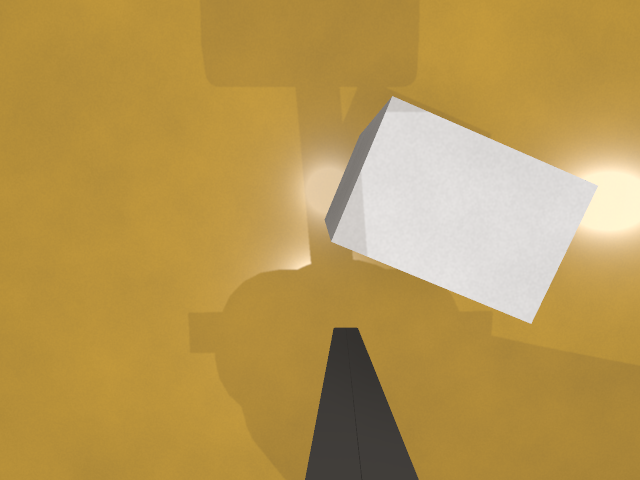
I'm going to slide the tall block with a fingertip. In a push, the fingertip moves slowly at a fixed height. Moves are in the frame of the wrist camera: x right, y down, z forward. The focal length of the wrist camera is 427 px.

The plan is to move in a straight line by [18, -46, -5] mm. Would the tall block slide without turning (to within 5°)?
No.

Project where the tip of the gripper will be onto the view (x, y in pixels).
[403, 197]
